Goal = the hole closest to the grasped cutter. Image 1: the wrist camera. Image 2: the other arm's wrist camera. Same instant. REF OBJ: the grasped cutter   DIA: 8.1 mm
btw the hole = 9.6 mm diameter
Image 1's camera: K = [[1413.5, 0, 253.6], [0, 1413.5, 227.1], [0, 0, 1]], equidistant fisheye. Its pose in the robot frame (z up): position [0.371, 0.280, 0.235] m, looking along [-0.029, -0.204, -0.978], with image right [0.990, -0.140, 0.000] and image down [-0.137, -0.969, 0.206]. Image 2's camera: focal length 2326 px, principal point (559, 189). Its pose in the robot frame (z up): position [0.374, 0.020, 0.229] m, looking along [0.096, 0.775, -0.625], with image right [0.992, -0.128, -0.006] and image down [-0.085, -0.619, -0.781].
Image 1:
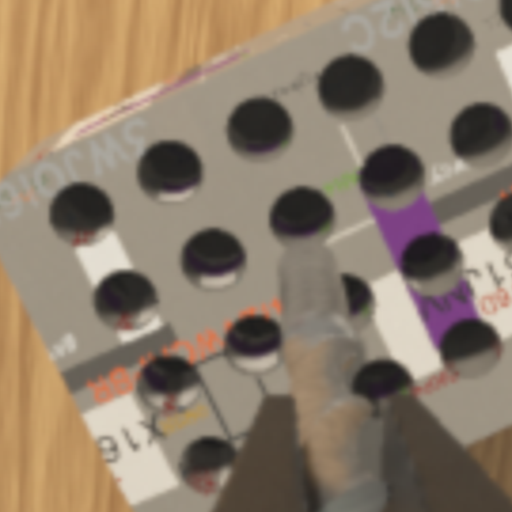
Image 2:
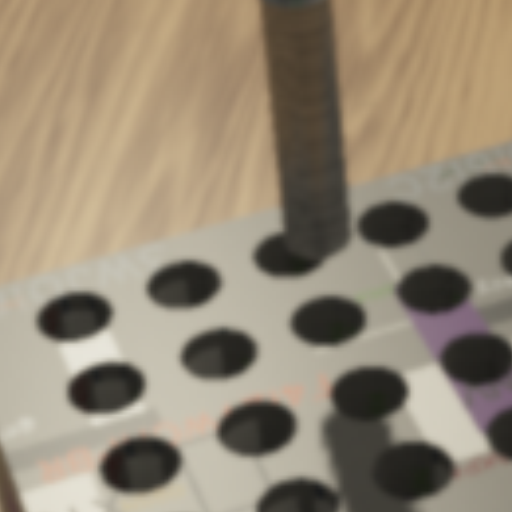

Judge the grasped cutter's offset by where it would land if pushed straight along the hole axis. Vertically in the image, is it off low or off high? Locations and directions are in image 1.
Low
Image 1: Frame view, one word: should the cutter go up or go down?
up
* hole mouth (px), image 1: (302, 218)
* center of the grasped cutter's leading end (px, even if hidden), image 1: (307, 267)
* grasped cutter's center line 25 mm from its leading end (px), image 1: (315, 317)
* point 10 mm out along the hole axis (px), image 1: (305, 233)
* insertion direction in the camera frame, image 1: [0.00, -0.21, 0.98]
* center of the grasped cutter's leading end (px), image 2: (318, 241)
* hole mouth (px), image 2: (328, 320)
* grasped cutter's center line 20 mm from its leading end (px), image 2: (305, 107)
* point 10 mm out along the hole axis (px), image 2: (322, 260)
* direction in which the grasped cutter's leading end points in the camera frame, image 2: [0.01, 0.78, 0.62]
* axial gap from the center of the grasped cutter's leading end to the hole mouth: 16 mm
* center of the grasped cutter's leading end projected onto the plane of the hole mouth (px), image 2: (327, 339)
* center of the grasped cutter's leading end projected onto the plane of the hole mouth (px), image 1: (303, 242)
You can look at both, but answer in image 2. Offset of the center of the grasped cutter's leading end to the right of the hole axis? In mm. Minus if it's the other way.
0
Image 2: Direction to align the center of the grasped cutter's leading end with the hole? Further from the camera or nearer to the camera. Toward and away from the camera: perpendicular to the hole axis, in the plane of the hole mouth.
further
